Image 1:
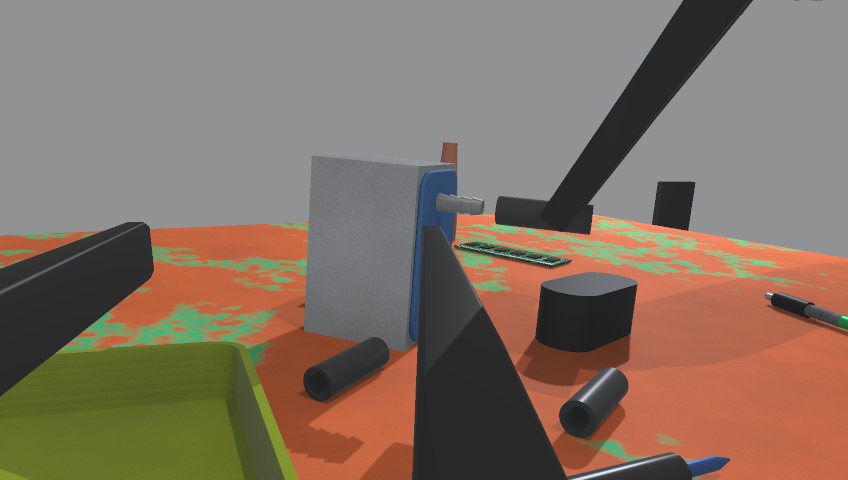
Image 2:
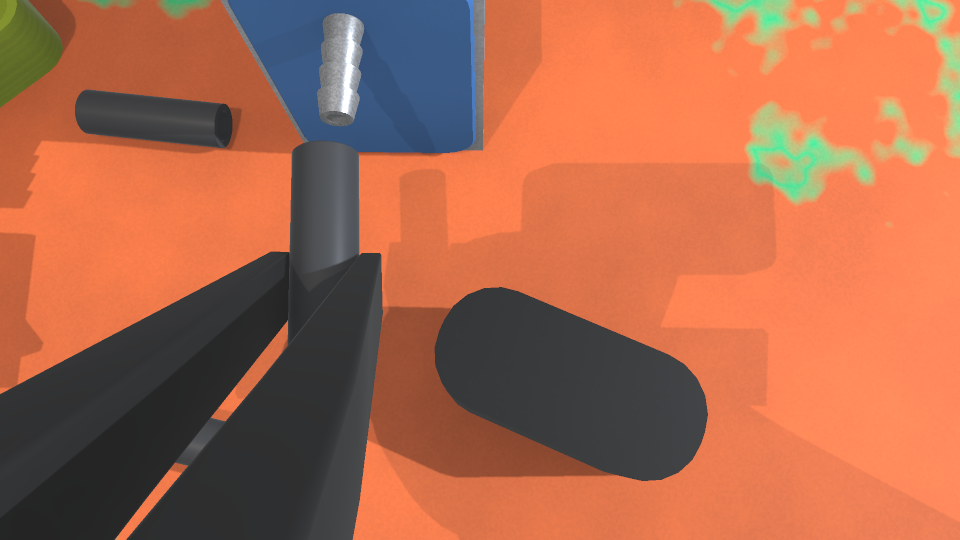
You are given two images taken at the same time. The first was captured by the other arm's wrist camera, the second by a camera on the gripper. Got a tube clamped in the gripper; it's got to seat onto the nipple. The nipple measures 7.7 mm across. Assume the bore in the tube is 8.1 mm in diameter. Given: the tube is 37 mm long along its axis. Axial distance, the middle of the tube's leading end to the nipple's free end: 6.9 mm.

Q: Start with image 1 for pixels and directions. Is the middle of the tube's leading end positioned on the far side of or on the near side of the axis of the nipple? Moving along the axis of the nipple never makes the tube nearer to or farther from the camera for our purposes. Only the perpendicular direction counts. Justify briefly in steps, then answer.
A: Image 1: leading end at x=497, y=210, nipple at x=482, y=207
Image 2: leading end at x=325, y=154, nipple at x=336, y=118
Let g be the gap along the axis, d the offset away from image 1's camera, and s the offset downward in image 1
s ≈ 0.3 mm
In image 1 it looks 6.2 mm out along the axis: 0.97 g + 0.25 d = 6.2
In image 2 it looks -1.5 mm across the axis (right is positive): 0.99 d + 0.12 s = -1.5
Solving: g = 6.8 mm, d = -1.6 mm
So: Near side
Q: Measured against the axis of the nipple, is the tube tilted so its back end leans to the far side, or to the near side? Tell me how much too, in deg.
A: Far side, 4°
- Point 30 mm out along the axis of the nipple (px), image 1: x=555, y=215
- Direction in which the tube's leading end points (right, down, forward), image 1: [-0.95, -0.12, 0.28]
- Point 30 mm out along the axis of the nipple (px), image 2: x=325, y=279
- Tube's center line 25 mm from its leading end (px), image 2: x=324, y=290
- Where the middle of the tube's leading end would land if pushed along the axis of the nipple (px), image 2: x=328, y=119
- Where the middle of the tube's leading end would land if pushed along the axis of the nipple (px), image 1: x=481, y=208
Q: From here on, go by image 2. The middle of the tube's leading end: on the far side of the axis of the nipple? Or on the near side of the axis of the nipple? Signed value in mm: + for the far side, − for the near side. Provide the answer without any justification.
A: 0.5
